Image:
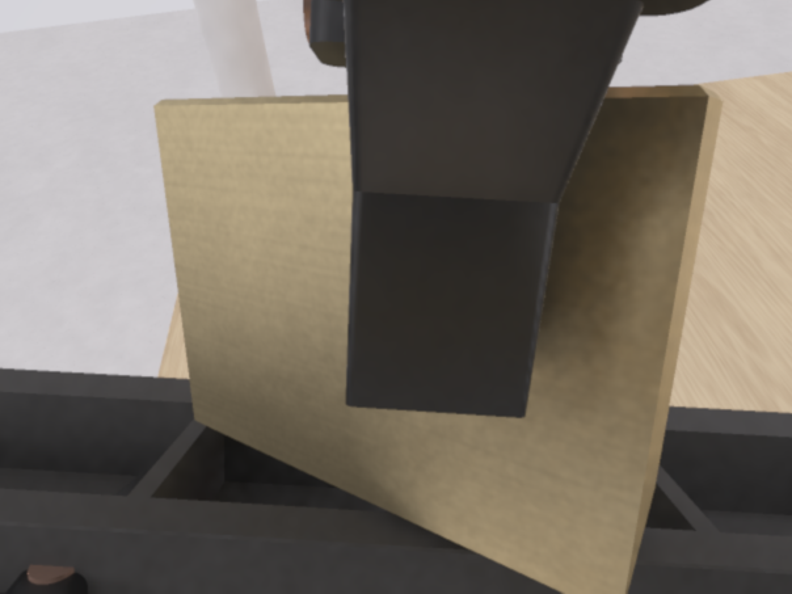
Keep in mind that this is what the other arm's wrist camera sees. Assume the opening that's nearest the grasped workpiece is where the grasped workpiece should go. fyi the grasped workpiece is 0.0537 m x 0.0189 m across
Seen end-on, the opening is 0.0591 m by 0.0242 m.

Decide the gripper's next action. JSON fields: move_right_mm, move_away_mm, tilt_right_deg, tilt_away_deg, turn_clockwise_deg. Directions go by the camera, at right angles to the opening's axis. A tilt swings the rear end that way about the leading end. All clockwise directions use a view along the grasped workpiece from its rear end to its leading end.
{"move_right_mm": 2.0, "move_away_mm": 4.0, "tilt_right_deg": 3, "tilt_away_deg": 7, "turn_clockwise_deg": -32}
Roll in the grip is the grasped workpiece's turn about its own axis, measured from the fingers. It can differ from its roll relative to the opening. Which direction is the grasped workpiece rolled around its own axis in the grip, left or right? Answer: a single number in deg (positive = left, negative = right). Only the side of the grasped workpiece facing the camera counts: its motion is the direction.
32
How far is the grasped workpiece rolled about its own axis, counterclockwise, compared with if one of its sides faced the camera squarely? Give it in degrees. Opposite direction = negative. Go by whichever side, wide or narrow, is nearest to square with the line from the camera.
-32
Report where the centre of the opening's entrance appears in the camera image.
(417, 456)
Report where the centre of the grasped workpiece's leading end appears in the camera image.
(401, 455)
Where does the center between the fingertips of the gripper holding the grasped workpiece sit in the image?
(422, 320)
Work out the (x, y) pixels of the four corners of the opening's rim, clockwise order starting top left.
(223, 404), (609, 426), (696, 530), (149, 497)
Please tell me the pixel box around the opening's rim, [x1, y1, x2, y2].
[149, 404, 696, 530]
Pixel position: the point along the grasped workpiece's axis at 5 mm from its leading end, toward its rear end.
(401, 419)
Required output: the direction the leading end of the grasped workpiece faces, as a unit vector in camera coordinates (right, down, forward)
[0.01, 0.95, 0.30]
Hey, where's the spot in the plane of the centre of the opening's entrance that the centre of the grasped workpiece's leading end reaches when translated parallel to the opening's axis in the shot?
(400, 471)
